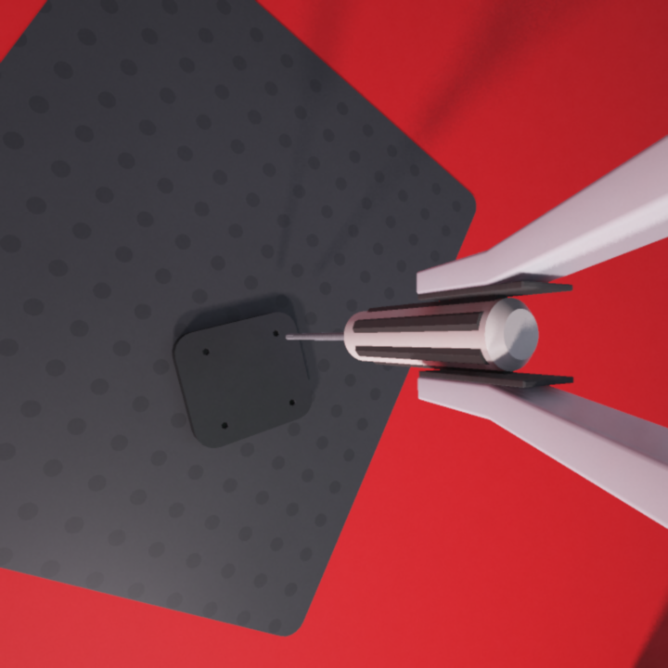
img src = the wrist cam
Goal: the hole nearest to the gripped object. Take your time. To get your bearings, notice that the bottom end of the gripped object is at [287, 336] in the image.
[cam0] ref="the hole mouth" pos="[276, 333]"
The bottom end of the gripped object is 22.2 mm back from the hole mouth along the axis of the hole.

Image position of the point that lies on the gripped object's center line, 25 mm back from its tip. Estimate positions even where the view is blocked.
[309, 336]

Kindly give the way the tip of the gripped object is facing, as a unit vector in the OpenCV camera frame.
[-0.48, 0.01, 0.88]

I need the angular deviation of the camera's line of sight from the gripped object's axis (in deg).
23.2

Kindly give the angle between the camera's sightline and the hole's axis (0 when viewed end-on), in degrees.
20.7

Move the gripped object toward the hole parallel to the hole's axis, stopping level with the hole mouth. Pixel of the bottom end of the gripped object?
[272, 336]

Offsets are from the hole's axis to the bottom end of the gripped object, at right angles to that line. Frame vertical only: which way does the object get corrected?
Toward the top

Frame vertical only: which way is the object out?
Toward the bottom

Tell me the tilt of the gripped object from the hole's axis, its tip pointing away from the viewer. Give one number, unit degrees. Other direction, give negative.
-1.1

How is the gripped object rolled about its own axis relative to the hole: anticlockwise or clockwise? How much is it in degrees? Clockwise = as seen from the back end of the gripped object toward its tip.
Hard to tell from this view: somewhere between 44.0° clockwise and 1.0° anticlockwise. A closer look or another angle would help.

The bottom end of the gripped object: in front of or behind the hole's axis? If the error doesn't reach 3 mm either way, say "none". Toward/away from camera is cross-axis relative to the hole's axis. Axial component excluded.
none
